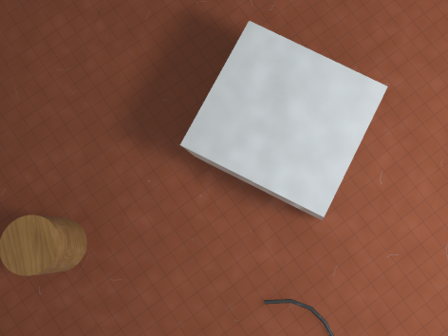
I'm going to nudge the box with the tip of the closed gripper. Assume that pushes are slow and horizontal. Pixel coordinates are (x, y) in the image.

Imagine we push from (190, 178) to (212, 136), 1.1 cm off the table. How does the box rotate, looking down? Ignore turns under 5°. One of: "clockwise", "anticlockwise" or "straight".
clockwise
